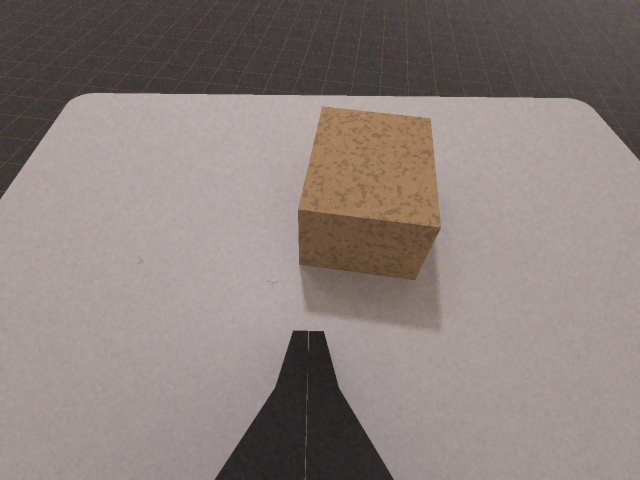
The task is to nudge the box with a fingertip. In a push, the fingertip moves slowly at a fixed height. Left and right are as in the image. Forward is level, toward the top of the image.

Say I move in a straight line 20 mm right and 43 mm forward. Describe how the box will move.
It slides along with almost no turn.

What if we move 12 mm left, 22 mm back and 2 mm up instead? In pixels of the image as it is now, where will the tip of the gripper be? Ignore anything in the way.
(271, 398)

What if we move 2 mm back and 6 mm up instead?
(308, 337)

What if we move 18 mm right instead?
(355, 339)

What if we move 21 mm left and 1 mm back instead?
(252, 340)

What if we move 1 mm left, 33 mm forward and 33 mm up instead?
(307, 216)
